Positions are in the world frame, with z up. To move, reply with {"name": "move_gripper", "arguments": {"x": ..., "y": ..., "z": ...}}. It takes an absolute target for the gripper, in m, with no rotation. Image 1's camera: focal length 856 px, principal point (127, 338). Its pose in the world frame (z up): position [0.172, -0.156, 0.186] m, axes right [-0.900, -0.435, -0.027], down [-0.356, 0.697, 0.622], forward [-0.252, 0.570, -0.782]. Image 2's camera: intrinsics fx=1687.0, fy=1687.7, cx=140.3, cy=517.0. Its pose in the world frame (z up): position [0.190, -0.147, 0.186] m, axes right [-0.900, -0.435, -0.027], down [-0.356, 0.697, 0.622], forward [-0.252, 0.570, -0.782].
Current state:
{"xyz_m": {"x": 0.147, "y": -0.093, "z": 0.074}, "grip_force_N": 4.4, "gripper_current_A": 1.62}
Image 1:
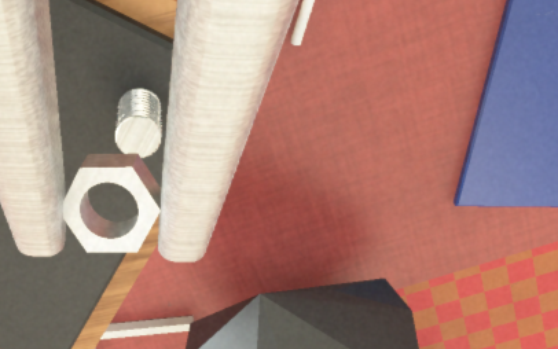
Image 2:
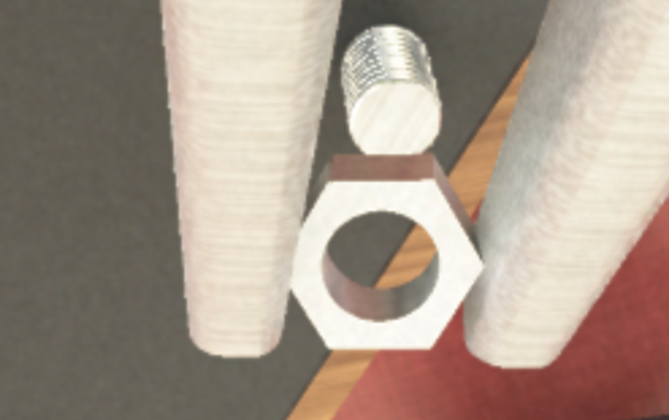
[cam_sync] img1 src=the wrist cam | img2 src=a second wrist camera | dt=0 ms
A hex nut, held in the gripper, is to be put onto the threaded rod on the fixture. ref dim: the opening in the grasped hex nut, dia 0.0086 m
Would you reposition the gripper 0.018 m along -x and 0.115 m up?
{"name": "move_gripper", "arguments": {"x": 0.129, "y": -0.093, "z": 0.189}}
